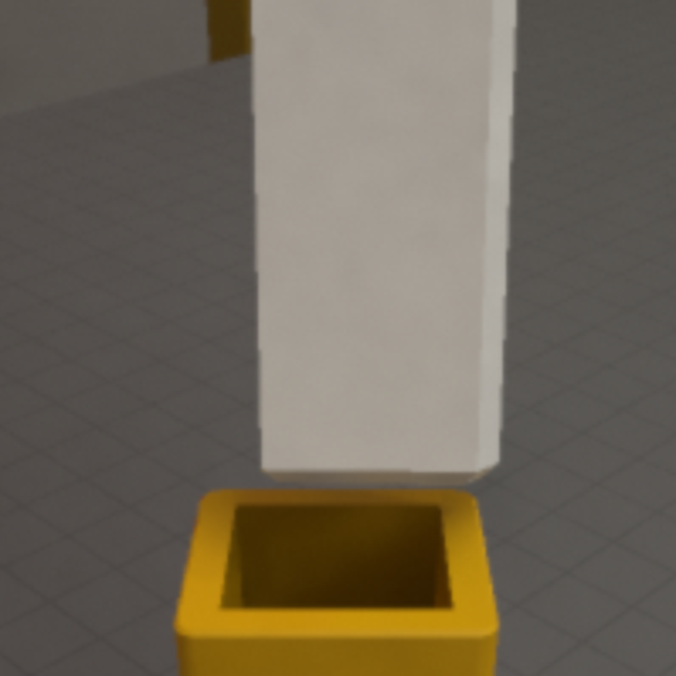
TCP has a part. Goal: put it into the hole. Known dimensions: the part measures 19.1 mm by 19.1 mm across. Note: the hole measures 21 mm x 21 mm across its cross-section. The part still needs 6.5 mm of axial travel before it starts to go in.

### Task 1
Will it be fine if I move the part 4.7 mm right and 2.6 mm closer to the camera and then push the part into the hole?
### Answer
Not yet. That move goes the wrong way. Tilt the part's back end 21 deg closer to the camera, pivoting on its leading end. Turn it 12 deg counterclockwise, as seen from its back end. Shift the part 4.7 mm left and 2.6 mm closer to the camera. Then slide it straight in.

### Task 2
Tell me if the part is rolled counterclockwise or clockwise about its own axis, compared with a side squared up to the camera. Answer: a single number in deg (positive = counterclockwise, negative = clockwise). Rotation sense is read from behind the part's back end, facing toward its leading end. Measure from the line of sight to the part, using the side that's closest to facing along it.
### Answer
-10
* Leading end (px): (387, 478)
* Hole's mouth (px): (337, 553)
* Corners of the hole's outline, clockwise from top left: (235, 504), (440, 504), (453, 609), (219, 609)
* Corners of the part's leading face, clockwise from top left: (278, 482), (321, 473), (485, 475), (464, 485)
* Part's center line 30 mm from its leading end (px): (390, 120)
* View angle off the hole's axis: 62 deg
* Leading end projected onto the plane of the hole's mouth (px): (386, 541)
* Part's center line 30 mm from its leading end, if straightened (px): (394, 119)
